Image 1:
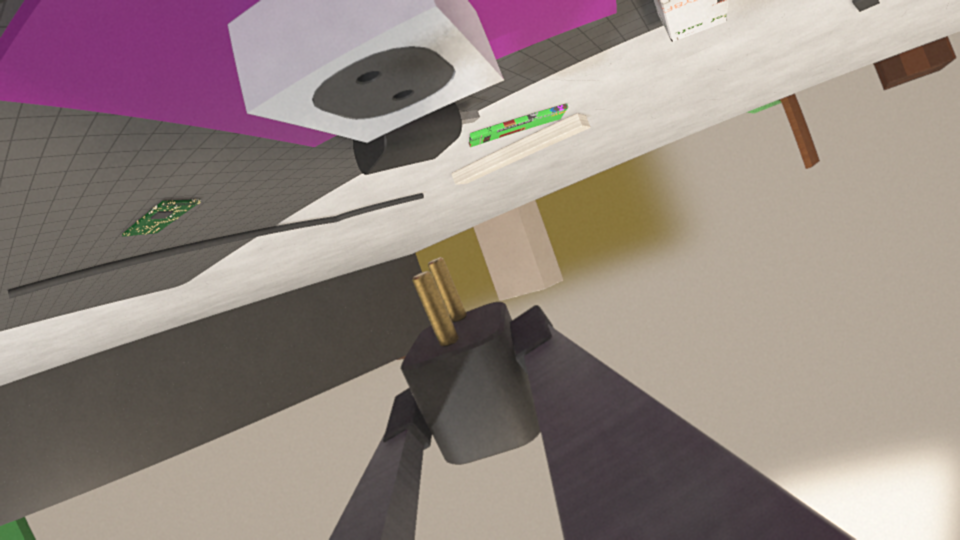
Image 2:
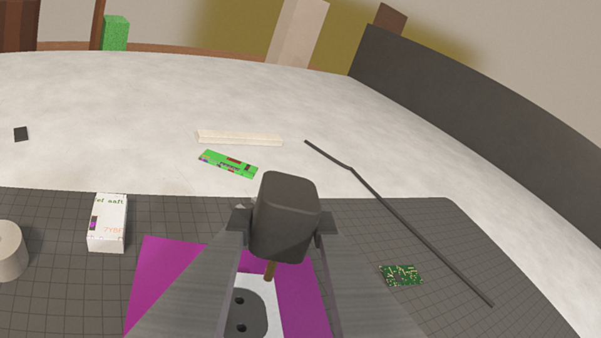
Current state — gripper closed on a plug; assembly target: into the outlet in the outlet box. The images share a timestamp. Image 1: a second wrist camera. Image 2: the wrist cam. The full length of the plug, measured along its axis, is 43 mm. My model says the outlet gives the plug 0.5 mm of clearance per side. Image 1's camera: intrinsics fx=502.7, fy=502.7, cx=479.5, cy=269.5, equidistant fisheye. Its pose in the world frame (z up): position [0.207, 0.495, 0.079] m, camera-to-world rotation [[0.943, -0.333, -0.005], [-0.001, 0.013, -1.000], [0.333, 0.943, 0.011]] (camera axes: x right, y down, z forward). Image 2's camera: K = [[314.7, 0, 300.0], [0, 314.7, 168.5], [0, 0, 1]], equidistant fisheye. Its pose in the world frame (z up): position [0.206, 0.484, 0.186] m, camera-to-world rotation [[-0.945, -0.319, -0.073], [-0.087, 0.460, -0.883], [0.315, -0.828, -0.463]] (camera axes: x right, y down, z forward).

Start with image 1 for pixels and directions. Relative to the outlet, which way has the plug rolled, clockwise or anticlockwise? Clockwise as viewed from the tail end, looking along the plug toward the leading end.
Clockwise

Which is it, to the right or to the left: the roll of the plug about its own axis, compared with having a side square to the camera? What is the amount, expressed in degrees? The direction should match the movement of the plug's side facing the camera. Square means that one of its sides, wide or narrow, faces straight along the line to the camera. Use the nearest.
13 degrees left

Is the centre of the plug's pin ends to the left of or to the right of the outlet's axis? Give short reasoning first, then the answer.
Leading end at (428, 266), outlet at (387, 87)
Gap along the axis ≈ 44.1 mm
Pushed straight in, it lands at (370, 95)
Its miss has a component of 18.5 px to the left
Scale that way ≈ 4.14 px/mm
Offset = 18.5 / 4.14 = 4.5 mm
=> Left

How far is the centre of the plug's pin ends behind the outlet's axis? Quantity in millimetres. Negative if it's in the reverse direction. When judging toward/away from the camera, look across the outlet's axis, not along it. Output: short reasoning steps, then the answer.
Image 1: leading end at (428, 266), outlet at (387, 87)
Image 2: leading end at (267, 266), outlet at (240, 313)
Let g be the gap along the axis, d the offset away from image 1's camera, and s the offset to the right in image 1
s ≈ -4.5 mm
In image 1 it looks 41.4 mm out along the axis: 0.92 g + 0.38 d + 0.01 s = 41.4
In image 2 it looks 26.0 mm out along the axis: 0.56 g + 0.83 d + 0.02 s = 26.0
Solving: g = 44.5 mm, d = 1.4 mm
=> 1.4

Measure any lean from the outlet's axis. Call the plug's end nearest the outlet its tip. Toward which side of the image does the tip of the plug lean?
Left

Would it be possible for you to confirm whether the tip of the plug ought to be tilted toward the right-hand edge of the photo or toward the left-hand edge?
It ought to be tilted toward the right-hand edge.

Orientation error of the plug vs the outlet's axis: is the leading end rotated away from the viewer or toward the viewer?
Toward

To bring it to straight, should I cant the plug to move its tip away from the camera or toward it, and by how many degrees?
Tip away from the camera, 7°

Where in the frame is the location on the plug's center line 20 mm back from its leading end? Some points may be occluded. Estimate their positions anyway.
(461, 343)

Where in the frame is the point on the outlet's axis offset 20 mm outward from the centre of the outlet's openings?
(412, 162)

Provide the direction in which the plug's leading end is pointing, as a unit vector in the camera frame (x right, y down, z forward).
[-0.37, -0.92, -0.14]

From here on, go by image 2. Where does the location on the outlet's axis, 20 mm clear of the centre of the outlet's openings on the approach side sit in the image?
(247, 294)

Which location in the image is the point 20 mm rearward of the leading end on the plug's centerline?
(277, 233)

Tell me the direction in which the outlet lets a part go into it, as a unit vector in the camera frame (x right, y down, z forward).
[-0.32, 0.83, 0.46]

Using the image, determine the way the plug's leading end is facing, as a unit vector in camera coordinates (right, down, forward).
[-0.28, 0.89, 0.35]

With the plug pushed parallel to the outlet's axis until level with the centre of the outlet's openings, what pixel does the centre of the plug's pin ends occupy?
(248, 314)

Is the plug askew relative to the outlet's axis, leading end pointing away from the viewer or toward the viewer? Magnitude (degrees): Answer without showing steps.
7 degrees toward

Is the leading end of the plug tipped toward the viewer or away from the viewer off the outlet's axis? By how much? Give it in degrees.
7 degrees toward
